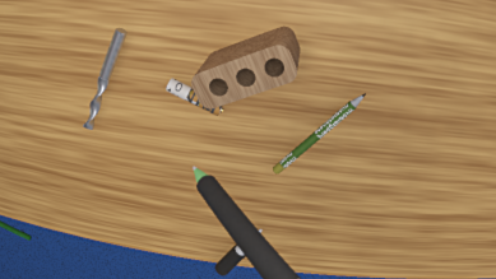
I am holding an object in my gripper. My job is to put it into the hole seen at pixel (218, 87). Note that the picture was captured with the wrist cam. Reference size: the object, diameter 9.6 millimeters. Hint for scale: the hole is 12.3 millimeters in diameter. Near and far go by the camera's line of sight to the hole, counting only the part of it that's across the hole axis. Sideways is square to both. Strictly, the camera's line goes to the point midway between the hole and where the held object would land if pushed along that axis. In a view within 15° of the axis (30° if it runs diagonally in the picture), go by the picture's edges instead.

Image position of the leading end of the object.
(193, 166)
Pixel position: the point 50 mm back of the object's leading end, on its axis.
(237, 225)
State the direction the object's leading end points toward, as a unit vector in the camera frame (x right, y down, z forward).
[-0.58, -0.30, 0.76]
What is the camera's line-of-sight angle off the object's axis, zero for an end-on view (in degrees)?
33°
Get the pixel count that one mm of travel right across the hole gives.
1.6
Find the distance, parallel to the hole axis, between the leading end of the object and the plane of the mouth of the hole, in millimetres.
79.8 mm
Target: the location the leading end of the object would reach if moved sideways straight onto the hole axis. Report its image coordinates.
(182, 154)
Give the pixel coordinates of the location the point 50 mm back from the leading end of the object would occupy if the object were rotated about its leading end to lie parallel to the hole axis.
(162, 238)
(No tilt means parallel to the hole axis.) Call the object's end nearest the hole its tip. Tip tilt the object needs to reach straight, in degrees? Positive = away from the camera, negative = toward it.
-21°
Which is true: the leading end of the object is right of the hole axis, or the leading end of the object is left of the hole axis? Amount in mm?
Right, 7.4 mm
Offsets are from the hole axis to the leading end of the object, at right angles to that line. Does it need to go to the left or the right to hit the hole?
left
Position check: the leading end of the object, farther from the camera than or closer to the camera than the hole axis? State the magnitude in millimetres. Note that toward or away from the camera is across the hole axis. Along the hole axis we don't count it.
Farther, 3.5 mm
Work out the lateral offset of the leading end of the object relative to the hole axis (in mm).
8.2 mm
